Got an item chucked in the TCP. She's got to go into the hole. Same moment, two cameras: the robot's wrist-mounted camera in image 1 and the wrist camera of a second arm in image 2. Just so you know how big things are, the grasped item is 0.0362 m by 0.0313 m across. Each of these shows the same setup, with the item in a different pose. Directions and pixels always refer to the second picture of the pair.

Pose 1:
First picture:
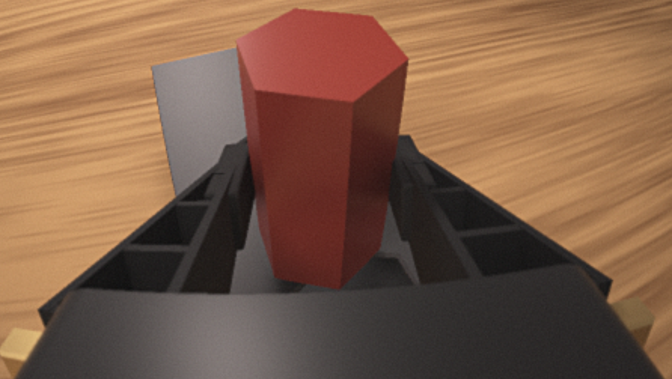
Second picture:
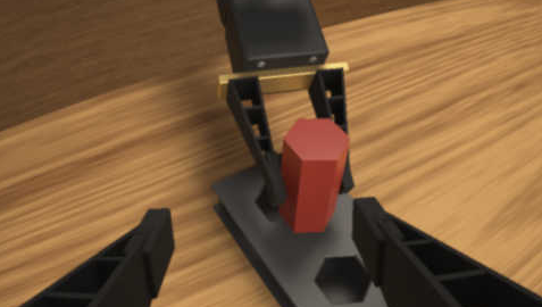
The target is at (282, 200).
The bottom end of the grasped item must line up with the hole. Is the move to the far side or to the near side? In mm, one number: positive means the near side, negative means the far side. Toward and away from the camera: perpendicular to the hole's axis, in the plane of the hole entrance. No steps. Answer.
-10.5
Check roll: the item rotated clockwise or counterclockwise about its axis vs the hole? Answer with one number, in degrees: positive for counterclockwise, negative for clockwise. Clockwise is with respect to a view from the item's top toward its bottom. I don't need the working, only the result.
-2
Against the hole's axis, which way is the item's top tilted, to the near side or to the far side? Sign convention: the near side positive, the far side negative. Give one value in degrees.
-2

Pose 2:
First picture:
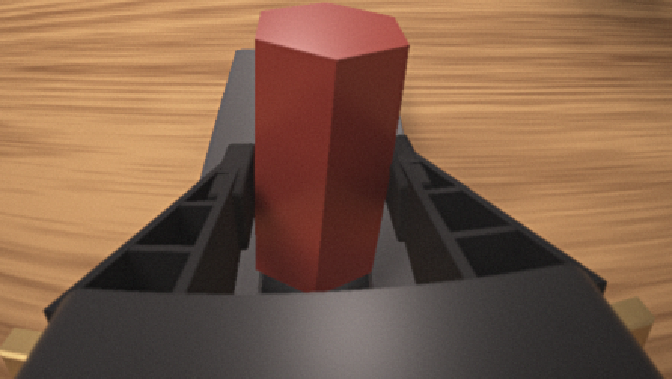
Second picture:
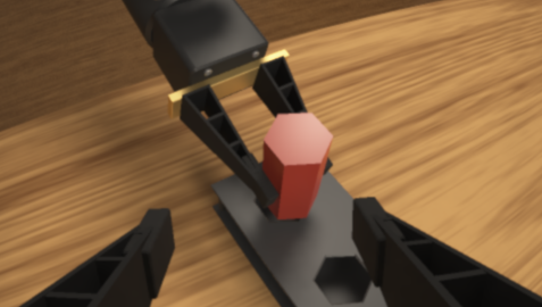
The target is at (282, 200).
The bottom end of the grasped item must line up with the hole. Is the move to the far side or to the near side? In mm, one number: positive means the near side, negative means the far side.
-5.1
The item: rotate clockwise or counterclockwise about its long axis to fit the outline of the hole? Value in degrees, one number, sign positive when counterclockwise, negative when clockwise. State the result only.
-2
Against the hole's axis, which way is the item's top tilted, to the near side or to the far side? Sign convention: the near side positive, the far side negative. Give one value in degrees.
9

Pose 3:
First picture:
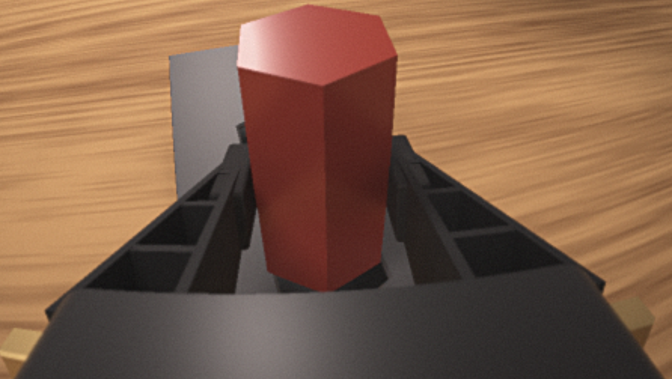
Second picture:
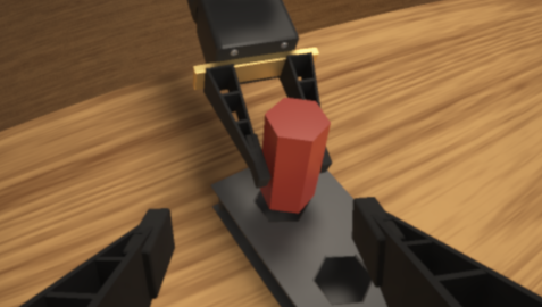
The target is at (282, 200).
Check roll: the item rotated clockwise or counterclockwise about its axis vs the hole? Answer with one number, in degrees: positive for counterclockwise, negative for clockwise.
-10
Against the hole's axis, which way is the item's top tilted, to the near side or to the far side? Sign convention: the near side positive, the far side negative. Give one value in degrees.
0

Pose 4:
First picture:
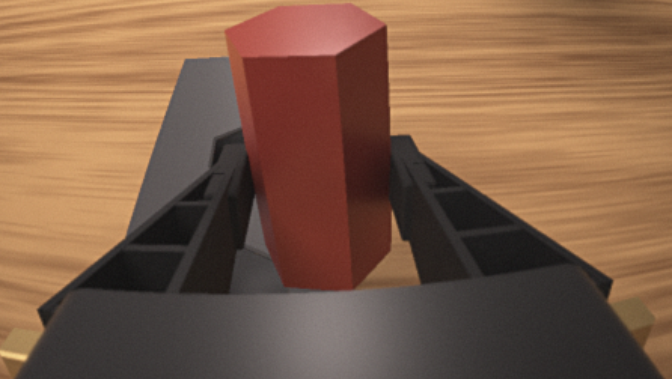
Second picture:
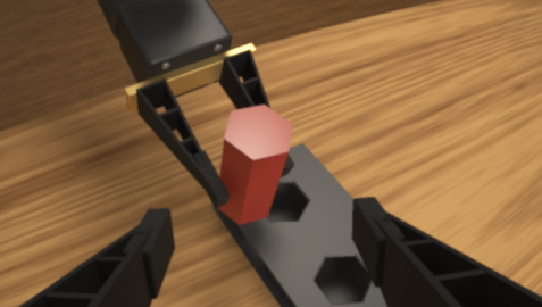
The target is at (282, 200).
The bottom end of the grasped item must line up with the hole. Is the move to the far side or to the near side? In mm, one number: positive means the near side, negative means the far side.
-16.2
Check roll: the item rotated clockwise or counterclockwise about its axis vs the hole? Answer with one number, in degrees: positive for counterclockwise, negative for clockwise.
19
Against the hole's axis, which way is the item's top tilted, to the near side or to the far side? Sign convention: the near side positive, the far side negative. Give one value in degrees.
4
